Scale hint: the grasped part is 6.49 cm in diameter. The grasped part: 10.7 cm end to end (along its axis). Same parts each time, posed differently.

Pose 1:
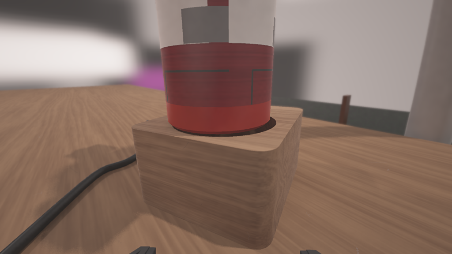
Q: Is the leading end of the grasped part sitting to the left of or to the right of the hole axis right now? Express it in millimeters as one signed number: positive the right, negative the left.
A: -3.2
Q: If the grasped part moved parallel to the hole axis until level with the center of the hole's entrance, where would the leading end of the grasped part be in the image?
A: (219, 120)

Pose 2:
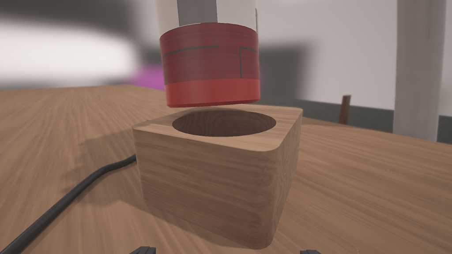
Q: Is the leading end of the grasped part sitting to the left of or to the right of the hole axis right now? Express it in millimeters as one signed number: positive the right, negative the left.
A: -6.7
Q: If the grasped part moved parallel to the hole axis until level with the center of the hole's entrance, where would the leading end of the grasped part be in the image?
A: (214, 116)

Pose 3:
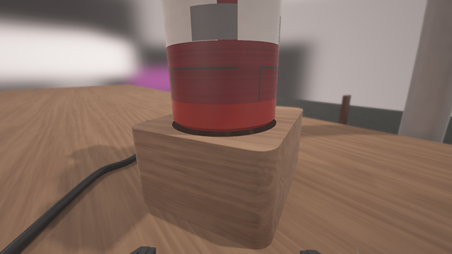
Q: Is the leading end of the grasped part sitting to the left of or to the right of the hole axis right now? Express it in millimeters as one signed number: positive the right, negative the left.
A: 0.0
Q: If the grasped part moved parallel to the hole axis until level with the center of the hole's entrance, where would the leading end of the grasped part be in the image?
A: (224, 120)

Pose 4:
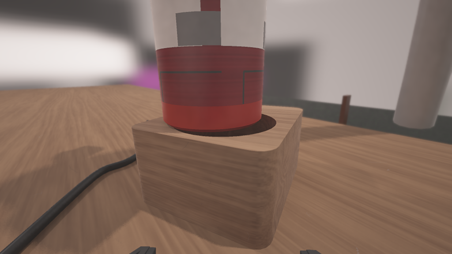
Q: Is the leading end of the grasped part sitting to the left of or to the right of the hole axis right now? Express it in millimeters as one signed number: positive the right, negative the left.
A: -7.4
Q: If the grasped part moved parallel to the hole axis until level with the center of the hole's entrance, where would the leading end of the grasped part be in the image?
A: (213, 118)

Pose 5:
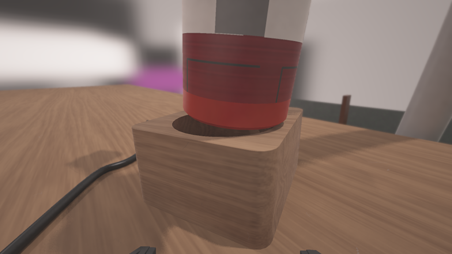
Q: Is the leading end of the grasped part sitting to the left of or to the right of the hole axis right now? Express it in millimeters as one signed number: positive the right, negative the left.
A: 6.8
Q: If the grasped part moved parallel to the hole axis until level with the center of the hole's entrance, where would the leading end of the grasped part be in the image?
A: (234, 120)

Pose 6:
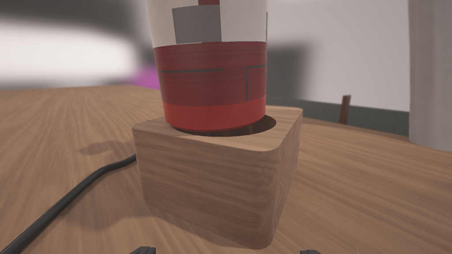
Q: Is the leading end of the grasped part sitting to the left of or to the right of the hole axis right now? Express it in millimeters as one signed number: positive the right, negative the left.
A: -5.5
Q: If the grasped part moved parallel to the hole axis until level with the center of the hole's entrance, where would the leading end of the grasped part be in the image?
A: (215, 119)

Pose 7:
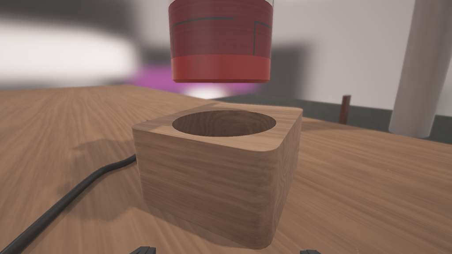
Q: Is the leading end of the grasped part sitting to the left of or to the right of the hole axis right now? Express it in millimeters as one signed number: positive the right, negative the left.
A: -1.5
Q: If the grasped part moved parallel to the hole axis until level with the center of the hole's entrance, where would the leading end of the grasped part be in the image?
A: (222, 116)
